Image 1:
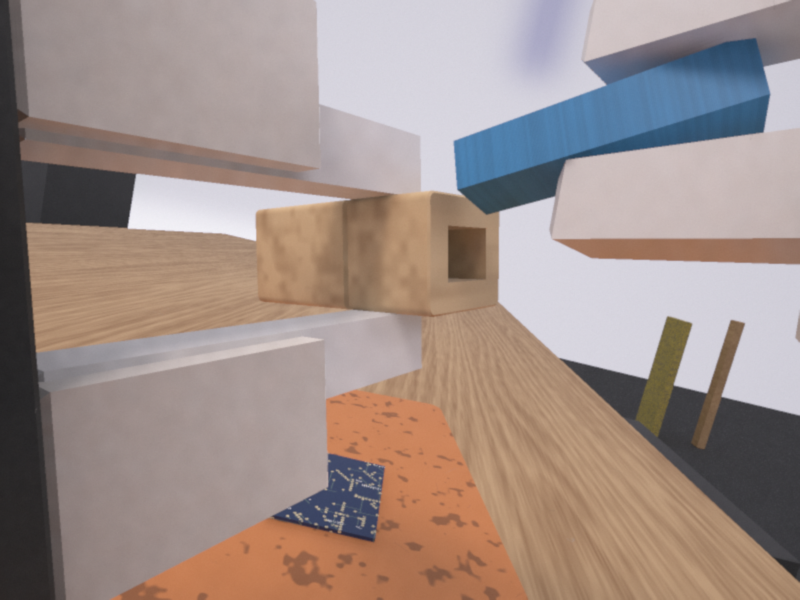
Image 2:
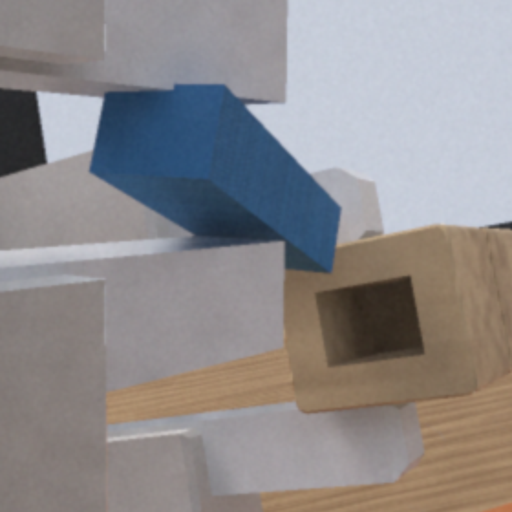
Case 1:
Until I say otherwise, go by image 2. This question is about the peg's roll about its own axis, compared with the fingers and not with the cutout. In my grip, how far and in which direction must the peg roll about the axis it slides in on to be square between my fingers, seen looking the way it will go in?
3° counterclockwise
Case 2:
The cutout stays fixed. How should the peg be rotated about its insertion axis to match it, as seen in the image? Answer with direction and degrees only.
counterclockwise 15 degrees
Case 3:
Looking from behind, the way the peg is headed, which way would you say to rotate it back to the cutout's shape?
Counterclockwise.
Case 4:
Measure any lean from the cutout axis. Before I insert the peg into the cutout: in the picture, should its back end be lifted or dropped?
Dropped
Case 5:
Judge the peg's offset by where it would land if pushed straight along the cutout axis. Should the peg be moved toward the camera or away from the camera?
toward the camera
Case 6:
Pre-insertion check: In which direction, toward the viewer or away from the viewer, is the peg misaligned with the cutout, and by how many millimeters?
Away from the viewer, 8 mm
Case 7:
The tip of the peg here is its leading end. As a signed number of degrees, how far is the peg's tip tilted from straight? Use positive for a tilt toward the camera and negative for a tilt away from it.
-8°
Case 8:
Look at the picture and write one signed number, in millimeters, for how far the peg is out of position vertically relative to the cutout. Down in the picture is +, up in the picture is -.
-12 mm
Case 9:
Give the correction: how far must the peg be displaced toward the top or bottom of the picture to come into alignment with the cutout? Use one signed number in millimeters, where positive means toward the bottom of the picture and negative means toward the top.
+12 mm
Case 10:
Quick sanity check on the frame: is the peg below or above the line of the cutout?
Above
